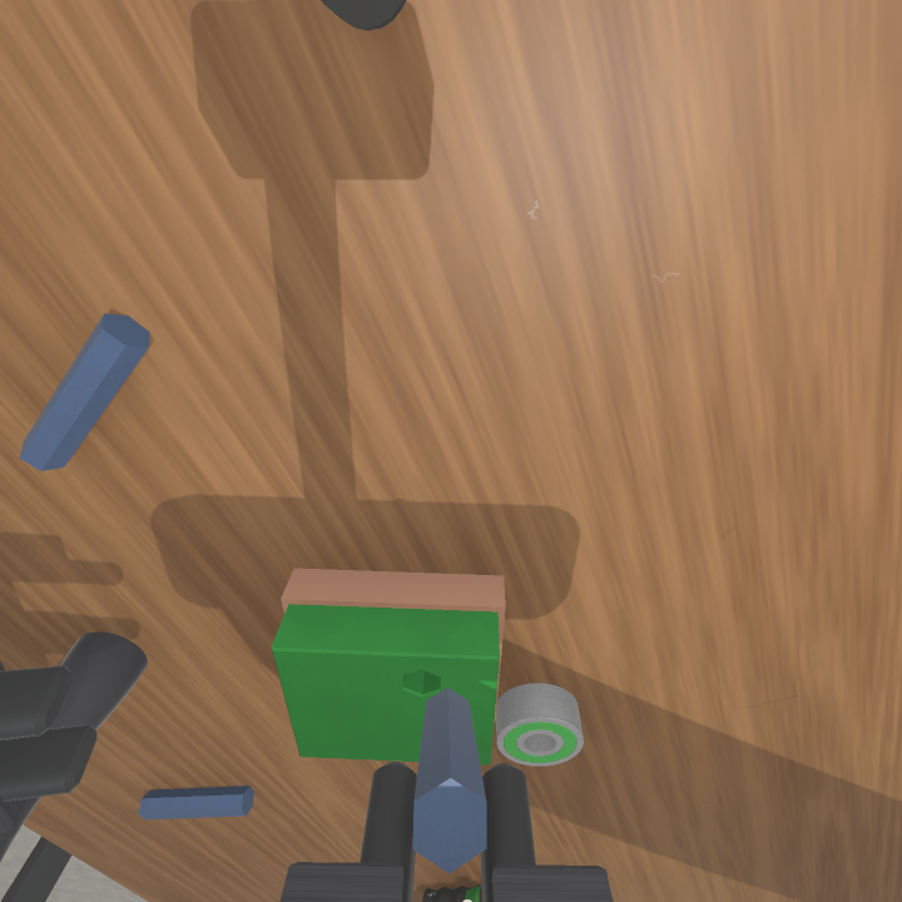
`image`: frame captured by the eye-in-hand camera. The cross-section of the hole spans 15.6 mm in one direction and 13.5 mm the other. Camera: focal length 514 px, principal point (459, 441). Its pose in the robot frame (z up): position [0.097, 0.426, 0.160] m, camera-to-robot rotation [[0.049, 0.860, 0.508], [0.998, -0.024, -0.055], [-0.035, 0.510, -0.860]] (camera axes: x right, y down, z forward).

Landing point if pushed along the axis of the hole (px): (451, 636)
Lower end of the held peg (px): (447, 714)
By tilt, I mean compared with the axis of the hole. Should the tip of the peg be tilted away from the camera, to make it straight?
No
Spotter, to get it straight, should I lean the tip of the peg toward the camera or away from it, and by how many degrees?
Toward the camera, 43.3°
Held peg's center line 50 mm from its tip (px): (449, 785)
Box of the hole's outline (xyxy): [403, 671, 439, 695]
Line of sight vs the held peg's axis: 15.5°
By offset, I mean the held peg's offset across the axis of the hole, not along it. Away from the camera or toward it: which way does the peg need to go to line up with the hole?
away
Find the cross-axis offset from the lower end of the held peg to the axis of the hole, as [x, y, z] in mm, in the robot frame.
[27.0, -13.1, 0.0]
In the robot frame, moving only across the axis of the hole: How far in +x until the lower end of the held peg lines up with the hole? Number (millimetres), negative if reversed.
27.0
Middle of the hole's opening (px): (421, 683)
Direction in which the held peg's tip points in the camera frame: [-0.03, 0.22, 0.98]
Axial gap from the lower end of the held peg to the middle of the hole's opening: 28.4 mm
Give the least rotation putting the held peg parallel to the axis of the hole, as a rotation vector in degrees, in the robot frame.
[6, 43, 0]
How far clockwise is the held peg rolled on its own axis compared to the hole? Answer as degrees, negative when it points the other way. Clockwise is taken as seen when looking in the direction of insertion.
-0.4
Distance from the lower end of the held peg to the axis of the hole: 30.0 mm
